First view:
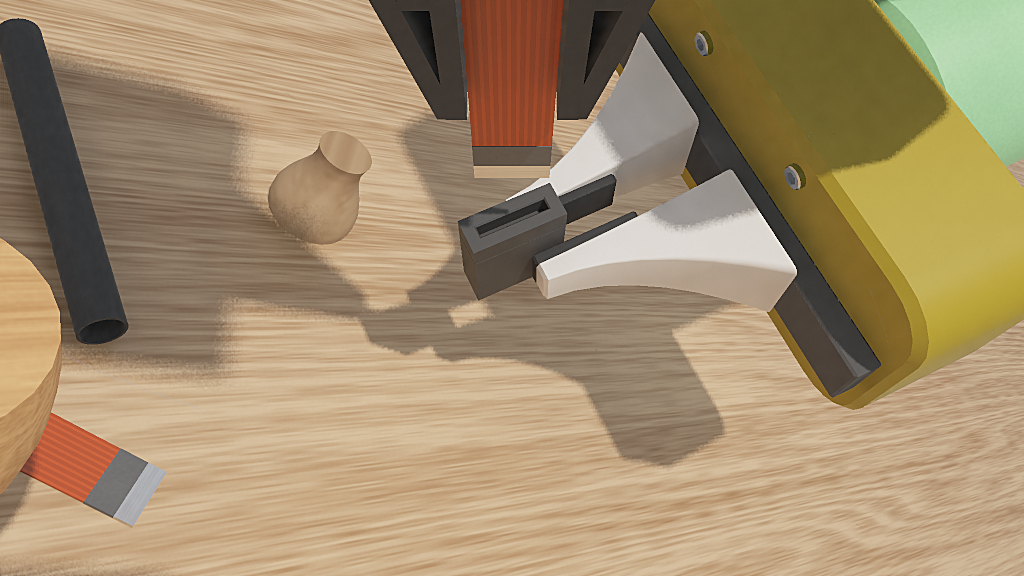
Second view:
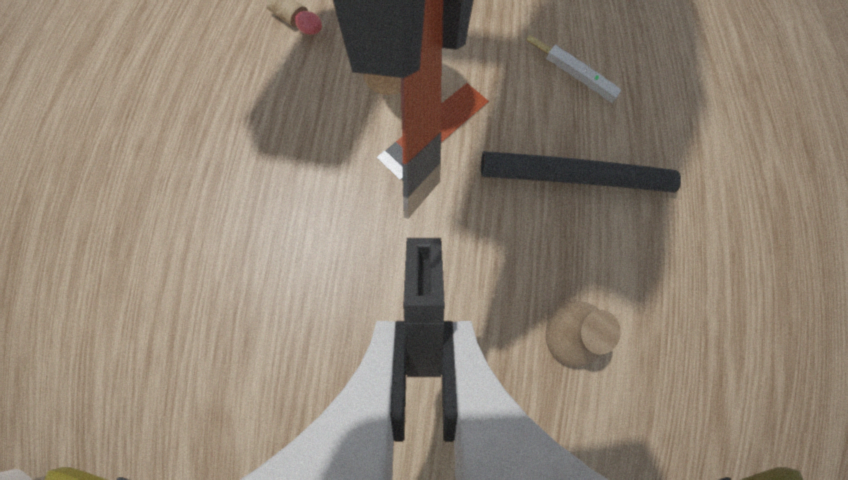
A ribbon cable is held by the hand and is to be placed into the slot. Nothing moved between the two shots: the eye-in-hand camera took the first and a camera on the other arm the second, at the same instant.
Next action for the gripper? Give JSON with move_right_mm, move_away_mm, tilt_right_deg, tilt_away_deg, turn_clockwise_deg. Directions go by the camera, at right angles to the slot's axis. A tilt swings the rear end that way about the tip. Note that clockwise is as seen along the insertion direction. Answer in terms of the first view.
{"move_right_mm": 0.1, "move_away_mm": 0.2, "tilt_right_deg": 0, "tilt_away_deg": 0, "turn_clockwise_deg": -25}
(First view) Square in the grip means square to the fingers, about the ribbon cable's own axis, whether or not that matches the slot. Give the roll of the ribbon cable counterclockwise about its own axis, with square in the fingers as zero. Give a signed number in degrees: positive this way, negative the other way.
0
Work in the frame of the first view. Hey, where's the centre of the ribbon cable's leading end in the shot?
(511, 175)
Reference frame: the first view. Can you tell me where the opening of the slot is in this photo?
(512, 217)
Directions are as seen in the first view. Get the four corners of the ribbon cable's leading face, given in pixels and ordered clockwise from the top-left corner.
(474, 173), (549, 173), (549, 177), (474, 177)
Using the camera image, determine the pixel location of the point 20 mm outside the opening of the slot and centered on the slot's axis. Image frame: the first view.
(512, 162)
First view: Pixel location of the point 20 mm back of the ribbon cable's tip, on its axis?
(511, 109)
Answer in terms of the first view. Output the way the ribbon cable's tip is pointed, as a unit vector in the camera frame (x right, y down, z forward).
[0.00, 0.38, 0.92]
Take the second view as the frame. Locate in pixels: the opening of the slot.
(423, 268)
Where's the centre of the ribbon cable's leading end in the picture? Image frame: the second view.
(423, 198)
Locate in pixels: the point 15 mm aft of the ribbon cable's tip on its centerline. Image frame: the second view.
(423, 117)
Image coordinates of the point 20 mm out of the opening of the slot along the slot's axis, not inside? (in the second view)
(423, 180)
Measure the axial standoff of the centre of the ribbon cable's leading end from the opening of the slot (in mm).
16 mm
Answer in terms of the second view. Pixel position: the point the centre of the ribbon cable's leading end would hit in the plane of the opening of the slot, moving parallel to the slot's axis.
(423, 267)
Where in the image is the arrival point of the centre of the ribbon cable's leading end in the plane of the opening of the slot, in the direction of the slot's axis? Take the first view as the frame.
(511, 218)
